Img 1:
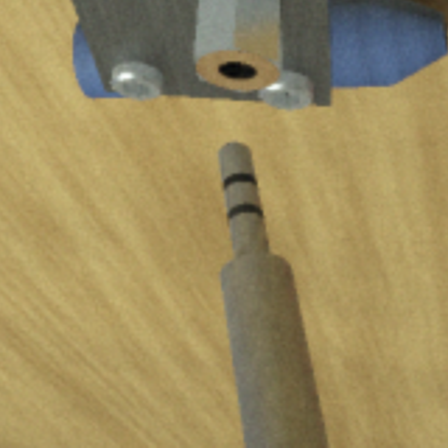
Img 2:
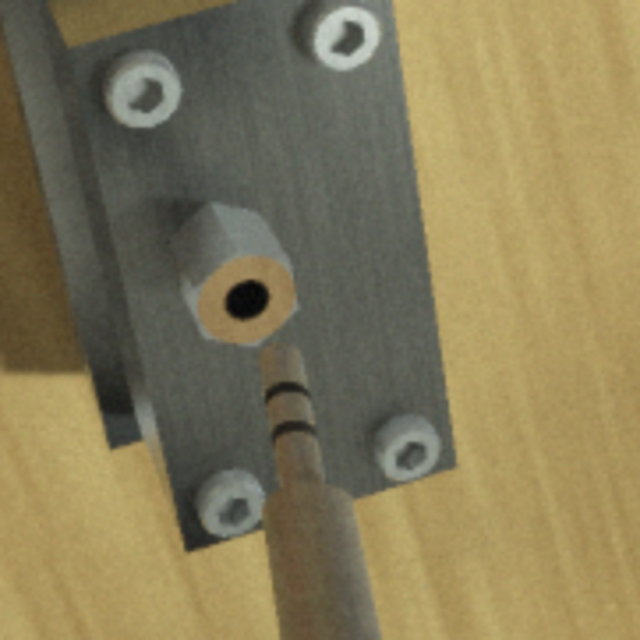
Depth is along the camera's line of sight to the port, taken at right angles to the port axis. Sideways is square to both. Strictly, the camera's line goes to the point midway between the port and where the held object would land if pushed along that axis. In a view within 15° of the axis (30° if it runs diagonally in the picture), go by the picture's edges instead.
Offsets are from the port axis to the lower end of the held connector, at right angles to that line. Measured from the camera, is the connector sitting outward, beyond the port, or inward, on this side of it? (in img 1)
Outward

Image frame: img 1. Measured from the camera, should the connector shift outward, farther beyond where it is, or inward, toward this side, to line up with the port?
Inward

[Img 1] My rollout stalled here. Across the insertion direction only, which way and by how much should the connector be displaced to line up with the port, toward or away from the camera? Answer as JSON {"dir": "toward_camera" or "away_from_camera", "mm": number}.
{"dir": "toward_camera", "mm": 0.8}

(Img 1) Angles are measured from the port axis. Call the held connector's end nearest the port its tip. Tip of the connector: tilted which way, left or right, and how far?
11° to the left

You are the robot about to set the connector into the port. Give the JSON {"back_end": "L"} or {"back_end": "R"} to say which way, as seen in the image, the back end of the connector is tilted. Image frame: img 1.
{"back_end": "R"}

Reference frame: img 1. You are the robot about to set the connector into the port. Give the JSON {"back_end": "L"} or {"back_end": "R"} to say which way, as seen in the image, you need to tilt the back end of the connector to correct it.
{"back_end": "L"}

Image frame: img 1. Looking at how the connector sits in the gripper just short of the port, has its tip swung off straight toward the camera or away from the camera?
Its tip has swung 15° away from the camera.
